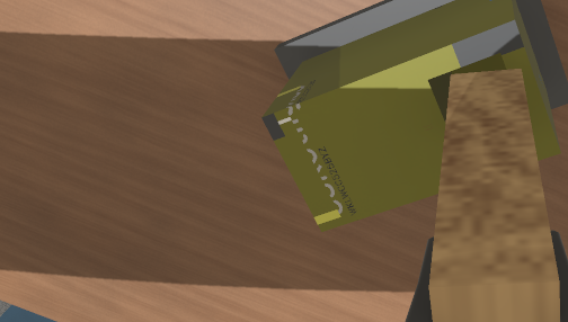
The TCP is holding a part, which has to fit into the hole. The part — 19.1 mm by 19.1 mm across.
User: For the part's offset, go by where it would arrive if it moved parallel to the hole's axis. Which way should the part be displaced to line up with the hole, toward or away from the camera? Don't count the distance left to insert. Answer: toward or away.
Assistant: toward
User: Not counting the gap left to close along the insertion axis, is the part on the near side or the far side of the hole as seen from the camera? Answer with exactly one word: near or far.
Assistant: far
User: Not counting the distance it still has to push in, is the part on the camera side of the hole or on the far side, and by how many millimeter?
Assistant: On the far side, 1.1 mm.
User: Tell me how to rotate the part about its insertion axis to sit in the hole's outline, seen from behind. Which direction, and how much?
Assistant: Counterclockwise, 16 degrees
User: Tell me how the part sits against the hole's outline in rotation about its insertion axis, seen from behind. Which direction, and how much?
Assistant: Clockwise, 16 degrees
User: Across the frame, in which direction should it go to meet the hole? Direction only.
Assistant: left
